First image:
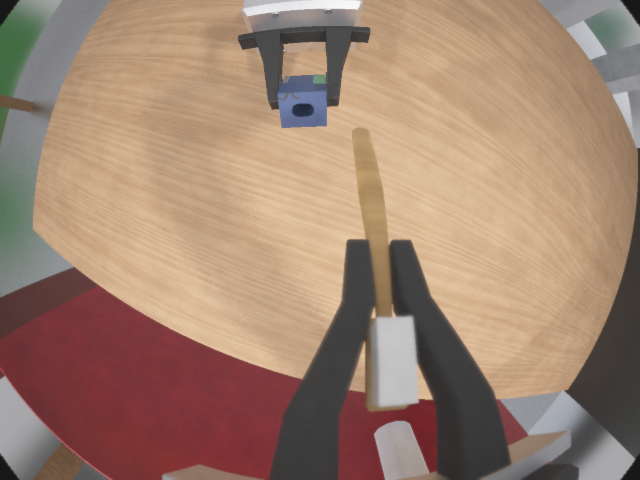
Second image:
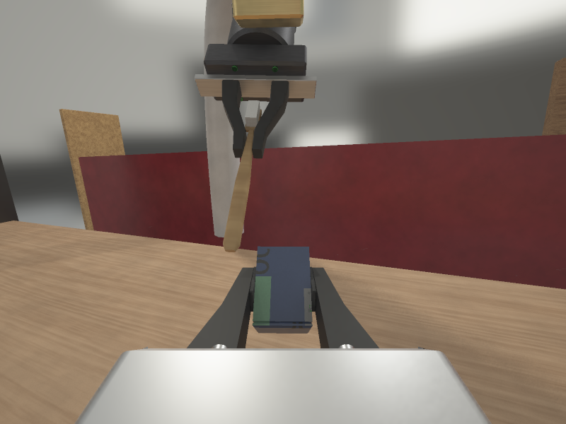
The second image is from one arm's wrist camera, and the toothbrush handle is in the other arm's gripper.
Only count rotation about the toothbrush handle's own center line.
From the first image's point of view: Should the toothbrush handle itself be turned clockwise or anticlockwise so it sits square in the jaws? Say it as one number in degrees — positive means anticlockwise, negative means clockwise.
0
